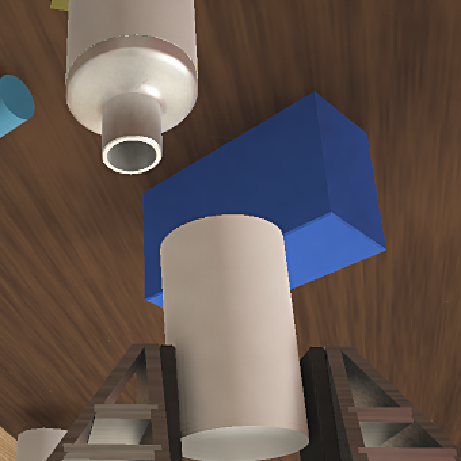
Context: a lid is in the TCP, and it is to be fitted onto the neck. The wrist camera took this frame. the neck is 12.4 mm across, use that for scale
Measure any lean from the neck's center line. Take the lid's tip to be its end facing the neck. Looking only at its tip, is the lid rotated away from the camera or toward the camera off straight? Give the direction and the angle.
Toward the camera, 3.2°

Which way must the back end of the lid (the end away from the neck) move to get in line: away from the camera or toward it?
Toward it

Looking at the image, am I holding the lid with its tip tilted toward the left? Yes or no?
Yes

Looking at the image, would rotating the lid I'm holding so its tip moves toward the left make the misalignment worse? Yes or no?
Yes

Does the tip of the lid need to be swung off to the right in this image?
Yes.

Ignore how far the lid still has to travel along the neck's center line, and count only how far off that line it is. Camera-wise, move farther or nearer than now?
Farther

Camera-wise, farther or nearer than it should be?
Nearer

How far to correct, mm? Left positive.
14.5 mm
